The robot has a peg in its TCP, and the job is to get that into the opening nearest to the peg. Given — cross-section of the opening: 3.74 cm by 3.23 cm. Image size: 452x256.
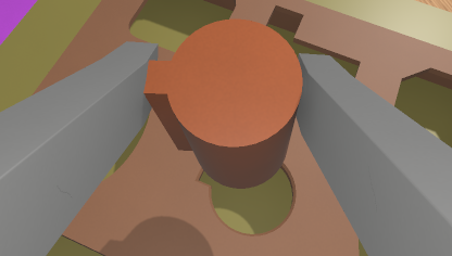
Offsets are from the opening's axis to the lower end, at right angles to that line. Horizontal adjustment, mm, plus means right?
7 mm

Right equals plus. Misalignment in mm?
-7 mm

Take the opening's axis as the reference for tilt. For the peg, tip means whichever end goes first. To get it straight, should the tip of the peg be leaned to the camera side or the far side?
Lean it 10° to the camera side.

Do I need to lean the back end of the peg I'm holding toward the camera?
No.

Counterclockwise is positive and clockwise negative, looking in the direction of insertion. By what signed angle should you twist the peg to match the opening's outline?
-20°

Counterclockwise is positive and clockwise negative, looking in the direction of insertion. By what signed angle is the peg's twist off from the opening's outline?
+20°

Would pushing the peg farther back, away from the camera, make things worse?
Yes

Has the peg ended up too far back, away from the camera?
Yes

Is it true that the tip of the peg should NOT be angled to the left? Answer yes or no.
no

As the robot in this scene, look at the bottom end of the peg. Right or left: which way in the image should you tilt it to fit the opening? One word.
left
